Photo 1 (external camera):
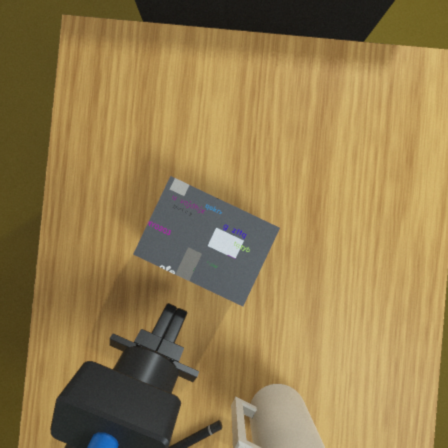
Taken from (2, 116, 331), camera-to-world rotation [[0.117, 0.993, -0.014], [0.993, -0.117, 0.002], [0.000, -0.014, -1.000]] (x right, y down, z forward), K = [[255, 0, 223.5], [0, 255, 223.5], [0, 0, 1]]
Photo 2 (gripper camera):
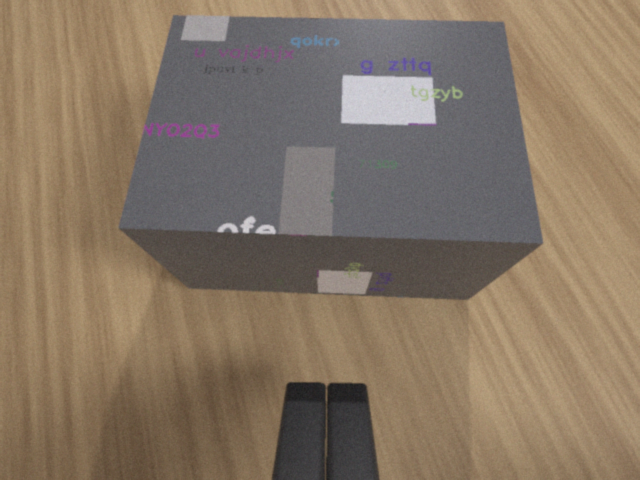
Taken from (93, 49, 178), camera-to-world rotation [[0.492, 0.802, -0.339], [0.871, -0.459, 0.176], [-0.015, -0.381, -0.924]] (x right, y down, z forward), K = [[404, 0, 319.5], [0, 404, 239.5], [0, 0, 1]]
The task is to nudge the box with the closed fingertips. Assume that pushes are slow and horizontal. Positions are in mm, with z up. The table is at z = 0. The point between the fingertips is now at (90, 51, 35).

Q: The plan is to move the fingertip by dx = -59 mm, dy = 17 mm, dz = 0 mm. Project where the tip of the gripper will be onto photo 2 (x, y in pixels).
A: (289, 230)

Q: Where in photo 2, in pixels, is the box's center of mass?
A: (331, 168)

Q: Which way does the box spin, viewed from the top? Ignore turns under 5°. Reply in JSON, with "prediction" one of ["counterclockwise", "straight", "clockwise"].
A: {"prediction": "clockwise"}
